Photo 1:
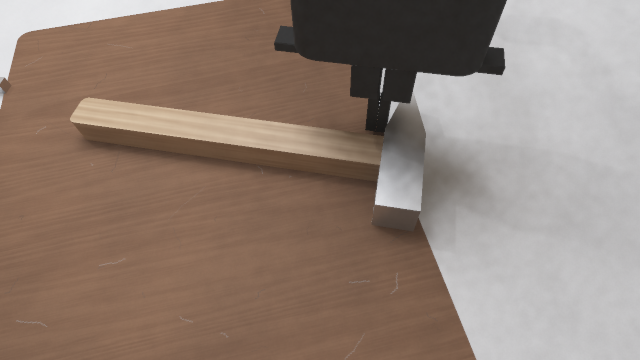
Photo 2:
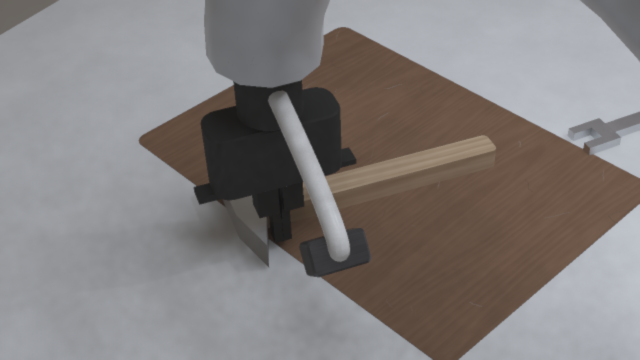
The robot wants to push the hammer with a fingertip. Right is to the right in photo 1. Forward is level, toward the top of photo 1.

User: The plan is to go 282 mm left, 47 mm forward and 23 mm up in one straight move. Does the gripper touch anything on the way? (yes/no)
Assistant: no
